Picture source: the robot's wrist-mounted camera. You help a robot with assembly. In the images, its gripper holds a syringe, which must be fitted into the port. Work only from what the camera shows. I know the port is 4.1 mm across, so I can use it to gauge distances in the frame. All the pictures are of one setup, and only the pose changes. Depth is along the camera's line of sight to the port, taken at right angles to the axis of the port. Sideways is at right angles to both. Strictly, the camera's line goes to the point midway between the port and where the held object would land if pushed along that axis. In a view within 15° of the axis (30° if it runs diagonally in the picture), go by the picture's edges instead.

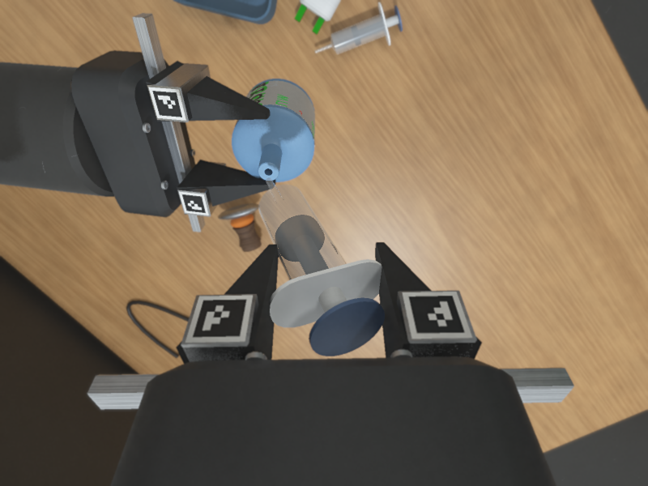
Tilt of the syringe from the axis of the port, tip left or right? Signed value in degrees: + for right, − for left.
-20
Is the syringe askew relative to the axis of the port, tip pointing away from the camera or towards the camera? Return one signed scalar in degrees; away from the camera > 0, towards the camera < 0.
+6
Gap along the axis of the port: 11.2 mm

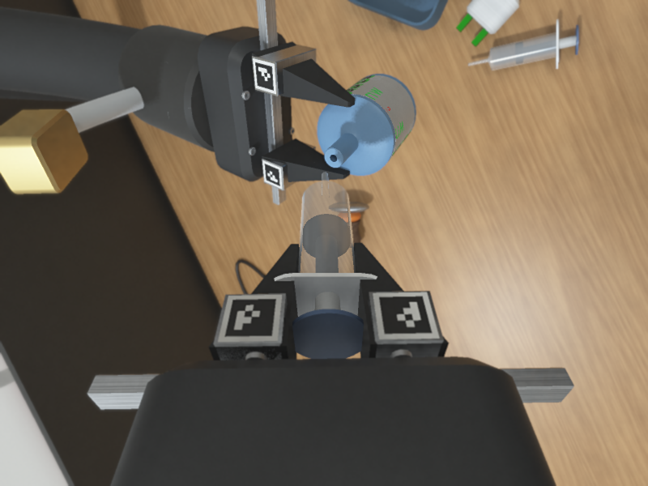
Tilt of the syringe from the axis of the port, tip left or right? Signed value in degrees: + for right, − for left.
-22
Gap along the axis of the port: 13.0 mm

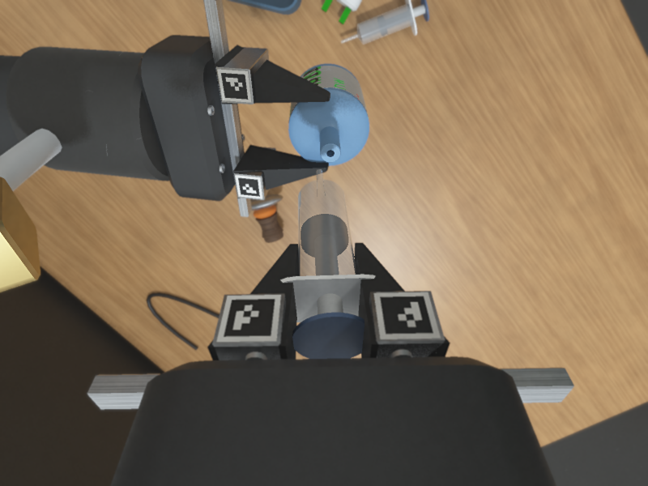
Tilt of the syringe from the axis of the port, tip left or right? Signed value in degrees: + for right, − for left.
-2
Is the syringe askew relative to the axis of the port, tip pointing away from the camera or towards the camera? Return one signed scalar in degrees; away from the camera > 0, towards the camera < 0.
-1
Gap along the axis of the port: 17.2 mm

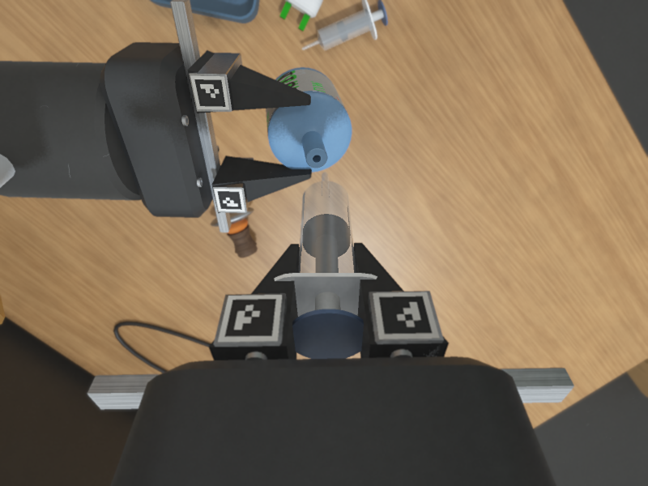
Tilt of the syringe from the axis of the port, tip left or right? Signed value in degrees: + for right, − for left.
+8
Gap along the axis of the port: 8.0 mm

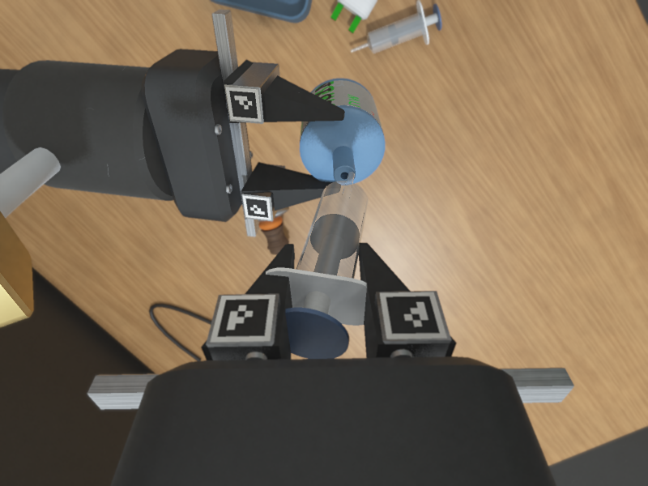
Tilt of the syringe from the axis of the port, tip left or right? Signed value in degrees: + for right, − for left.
+12
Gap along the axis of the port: 0.4 mm

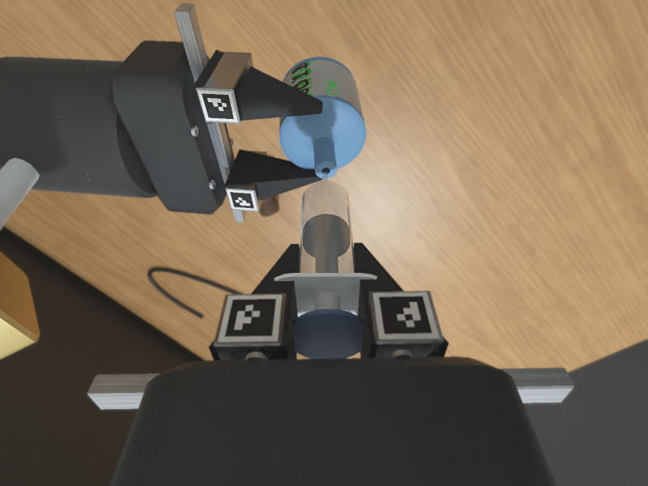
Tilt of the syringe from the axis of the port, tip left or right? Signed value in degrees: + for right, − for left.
+2
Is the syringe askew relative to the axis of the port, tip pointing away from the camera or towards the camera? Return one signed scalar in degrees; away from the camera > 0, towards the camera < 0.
+10
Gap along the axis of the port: 1.6 mm

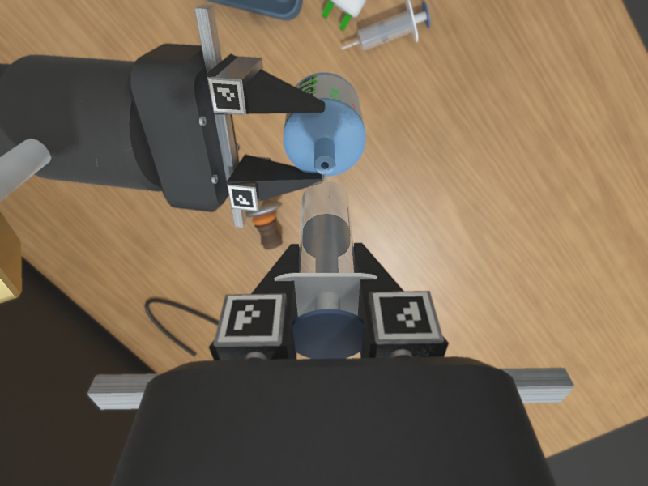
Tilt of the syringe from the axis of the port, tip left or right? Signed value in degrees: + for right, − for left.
0
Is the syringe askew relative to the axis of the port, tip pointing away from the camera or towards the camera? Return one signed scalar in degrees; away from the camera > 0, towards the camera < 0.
0
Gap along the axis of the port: 8.4 mm
